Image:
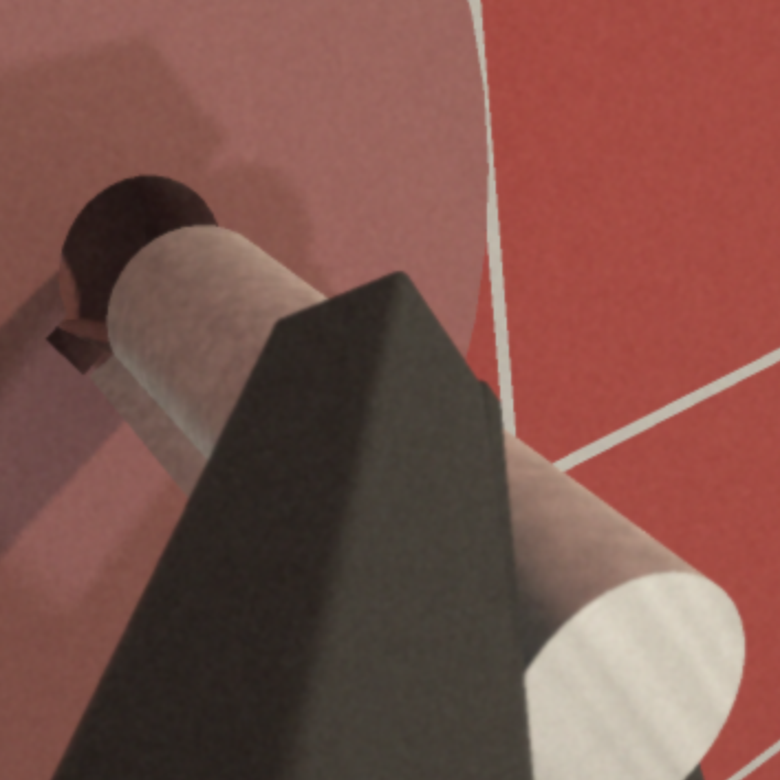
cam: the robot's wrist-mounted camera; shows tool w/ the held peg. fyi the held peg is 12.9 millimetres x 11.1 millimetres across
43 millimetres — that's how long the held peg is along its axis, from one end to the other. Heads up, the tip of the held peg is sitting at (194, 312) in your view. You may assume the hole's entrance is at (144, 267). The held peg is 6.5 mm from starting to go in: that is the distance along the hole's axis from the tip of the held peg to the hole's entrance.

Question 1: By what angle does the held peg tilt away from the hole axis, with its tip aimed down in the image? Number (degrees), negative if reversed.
-9
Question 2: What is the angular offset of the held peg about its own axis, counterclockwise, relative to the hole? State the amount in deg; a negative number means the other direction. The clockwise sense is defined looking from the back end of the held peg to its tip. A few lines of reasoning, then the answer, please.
Across its tip, its midline runs from (114, 381) to (272, 244)
Matched to the hole, that would run from (118, 385) to (269, 240)
So it's rolled about 3° clockwise
So: -3
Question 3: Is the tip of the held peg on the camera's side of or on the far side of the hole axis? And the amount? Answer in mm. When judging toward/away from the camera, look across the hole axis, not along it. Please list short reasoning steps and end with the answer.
Tip at (194, 312), hole at (144, 267)
Gap along the axis ≈ 6.5 mm
Pushed straight in, it lands at (143, 290)
Its miss has a component of 8.3 px away from the camera
Scale that way ≈ 13.34 px/mm
Offset = 8.3 / 13.34 = 0.6 mm
So: far side, 0.6 mm
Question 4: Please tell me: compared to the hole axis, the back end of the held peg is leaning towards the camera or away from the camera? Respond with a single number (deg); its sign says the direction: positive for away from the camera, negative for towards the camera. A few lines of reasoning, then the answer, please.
Tip at (194, 312)
30 mm back along its center line: (441, 538)
If it were straight, that would be at (533, 456)
The difference has a component of 44.6 px towards the camera
At about 15.15 px/mm, that's 44.6 / 15.15 = 2.9 mm
Its back end leans asin(2.9 / 30) = 6° that way, so its tip points away from the camera
So: -6
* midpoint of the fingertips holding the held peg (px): (497, 501)
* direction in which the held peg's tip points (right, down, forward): [-0.48, -0.35, 0.81]
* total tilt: 11 degrees
